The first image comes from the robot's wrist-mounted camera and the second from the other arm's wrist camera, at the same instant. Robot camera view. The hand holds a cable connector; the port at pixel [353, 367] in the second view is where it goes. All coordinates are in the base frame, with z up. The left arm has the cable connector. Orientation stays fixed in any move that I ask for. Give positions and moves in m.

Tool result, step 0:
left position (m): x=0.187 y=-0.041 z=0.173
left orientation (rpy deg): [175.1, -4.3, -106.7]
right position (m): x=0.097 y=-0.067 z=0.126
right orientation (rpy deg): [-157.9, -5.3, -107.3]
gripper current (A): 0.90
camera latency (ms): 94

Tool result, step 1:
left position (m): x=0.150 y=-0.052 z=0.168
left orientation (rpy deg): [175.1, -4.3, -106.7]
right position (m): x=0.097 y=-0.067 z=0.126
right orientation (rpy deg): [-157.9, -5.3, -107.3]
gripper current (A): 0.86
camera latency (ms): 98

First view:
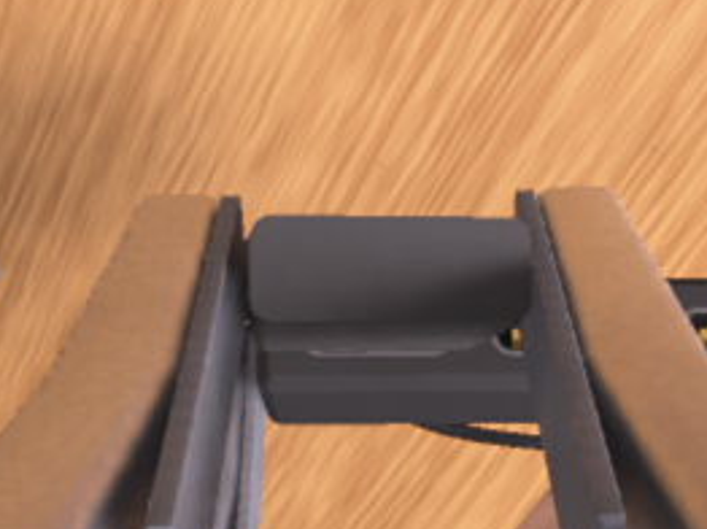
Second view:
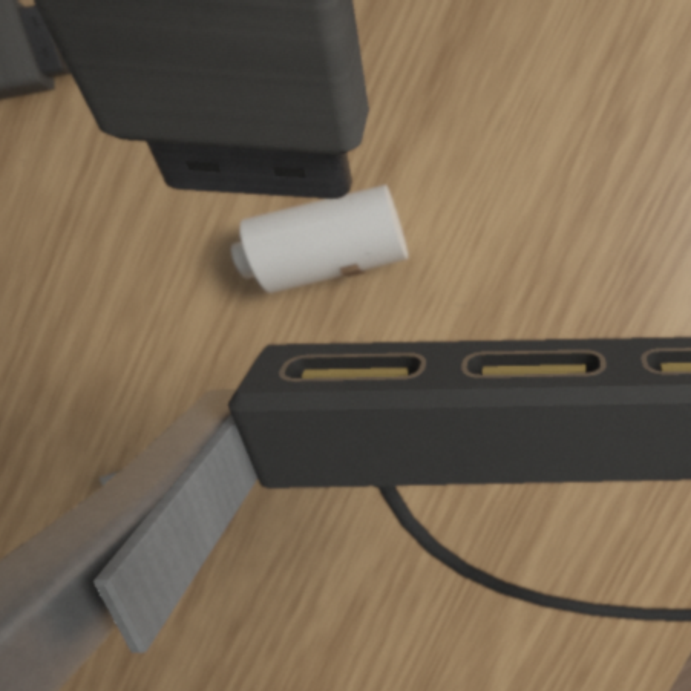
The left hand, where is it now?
x=0.150 y=-0.052 z=0.168
